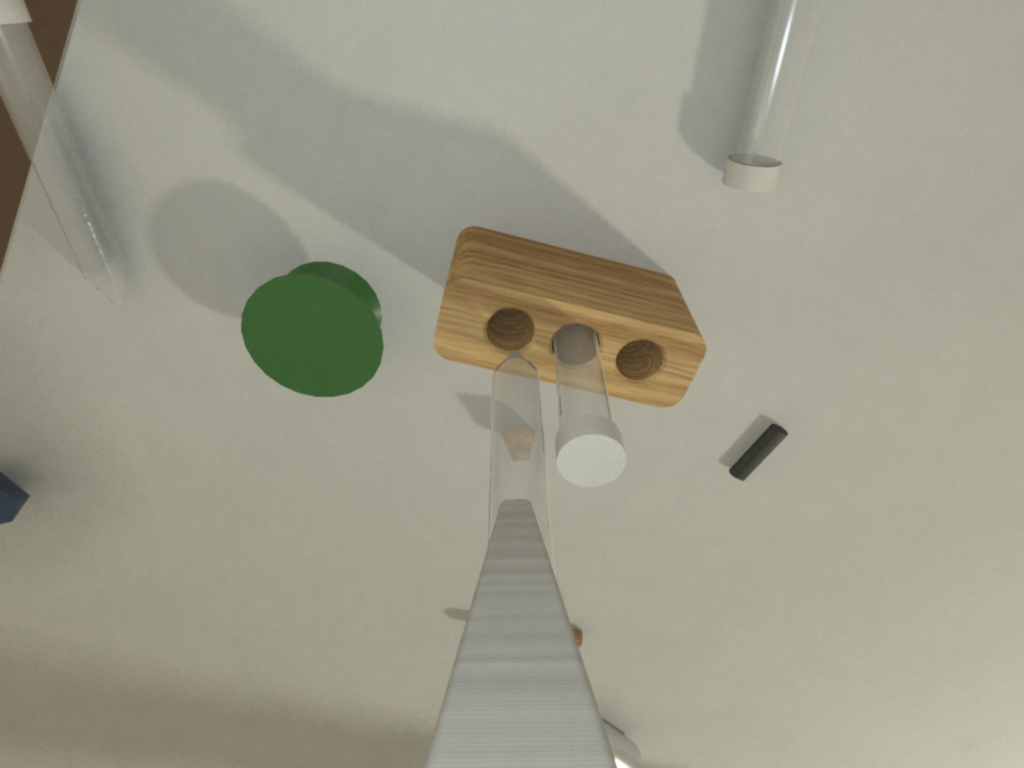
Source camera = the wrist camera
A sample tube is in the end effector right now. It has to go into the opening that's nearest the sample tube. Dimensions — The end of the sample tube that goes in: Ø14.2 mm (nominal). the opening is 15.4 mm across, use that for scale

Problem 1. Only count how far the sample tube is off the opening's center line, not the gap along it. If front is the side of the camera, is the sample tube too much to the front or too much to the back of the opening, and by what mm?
Too much to the back, 7.8 mm.
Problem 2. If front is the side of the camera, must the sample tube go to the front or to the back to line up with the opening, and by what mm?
To the front, 7.8 mm.
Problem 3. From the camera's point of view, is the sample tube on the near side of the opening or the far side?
The far side.
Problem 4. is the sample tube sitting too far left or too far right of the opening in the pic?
too far right
